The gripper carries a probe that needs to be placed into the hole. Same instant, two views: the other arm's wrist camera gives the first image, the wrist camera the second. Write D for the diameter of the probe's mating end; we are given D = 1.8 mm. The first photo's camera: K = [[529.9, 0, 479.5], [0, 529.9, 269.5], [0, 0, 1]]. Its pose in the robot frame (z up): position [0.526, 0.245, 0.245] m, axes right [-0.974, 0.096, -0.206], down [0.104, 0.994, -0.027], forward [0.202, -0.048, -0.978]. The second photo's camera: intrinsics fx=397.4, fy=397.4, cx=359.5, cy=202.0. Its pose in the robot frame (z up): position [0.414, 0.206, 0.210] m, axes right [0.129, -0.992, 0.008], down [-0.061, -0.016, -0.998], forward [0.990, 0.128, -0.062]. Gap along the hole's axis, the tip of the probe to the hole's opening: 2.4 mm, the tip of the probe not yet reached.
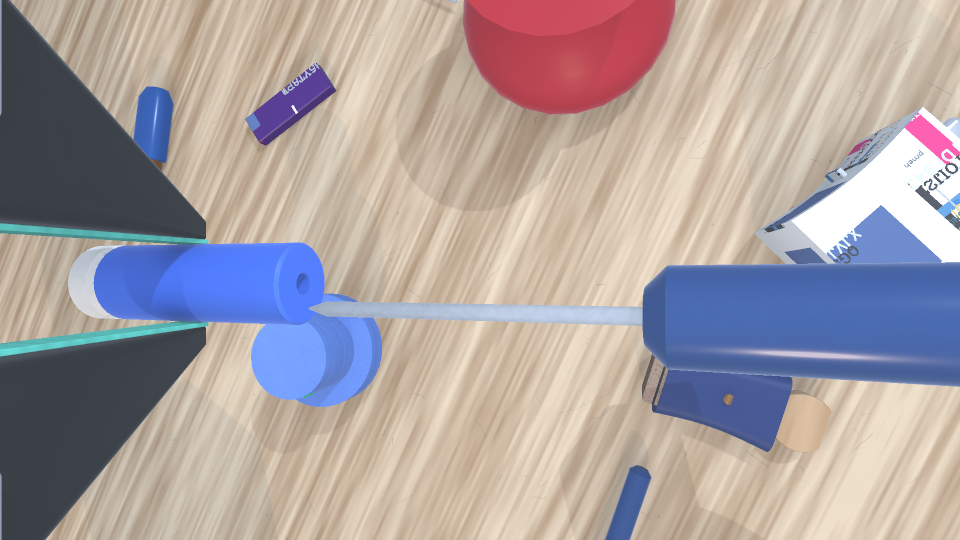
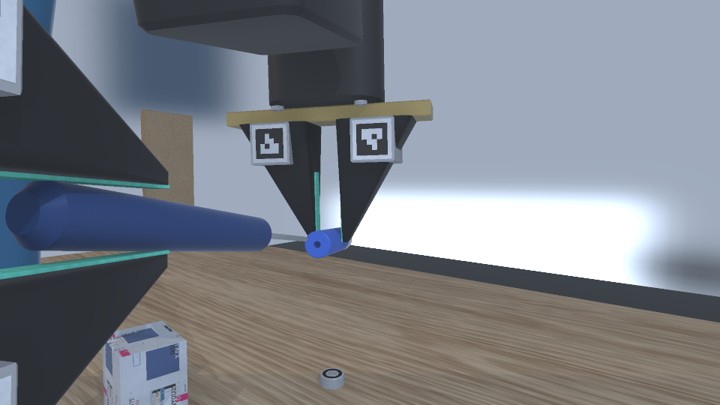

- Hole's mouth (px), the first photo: (303, 283)
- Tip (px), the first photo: (309, 308)
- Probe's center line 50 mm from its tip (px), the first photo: (773, 319)
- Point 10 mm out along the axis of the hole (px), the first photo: (374, 284)
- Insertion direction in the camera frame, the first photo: [-0.96, 0.00, 0.28]
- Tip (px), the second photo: (307, 239)
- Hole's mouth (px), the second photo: (317, 244)
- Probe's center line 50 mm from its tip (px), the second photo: (239, 233)
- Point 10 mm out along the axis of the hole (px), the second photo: (307, 247)
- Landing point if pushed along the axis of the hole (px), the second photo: (309, 238)
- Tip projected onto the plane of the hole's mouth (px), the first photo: (292, 307)
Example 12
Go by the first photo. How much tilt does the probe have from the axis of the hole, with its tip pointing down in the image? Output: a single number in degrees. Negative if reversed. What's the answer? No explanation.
0
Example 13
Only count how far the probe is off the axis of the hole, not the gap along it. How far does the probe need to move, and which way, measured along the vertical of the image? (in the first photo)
3 mm toward the top
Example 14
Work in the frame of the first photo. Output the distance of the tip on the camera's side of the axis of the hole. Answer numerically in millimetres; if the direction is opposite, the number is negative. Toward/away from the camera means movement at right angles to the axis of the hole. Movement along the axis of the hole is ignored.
2
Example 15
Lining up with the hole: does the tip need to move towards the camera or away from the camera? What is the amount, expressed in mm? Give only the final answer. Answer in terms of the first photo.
Away, 2 mm
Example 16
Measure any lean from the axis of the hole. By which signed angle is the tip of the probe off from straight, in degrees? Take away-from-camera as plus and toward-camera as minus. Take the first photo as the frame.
+6°
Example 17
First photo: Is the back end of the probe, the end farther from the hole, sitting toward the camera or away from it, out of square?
Toward the camera
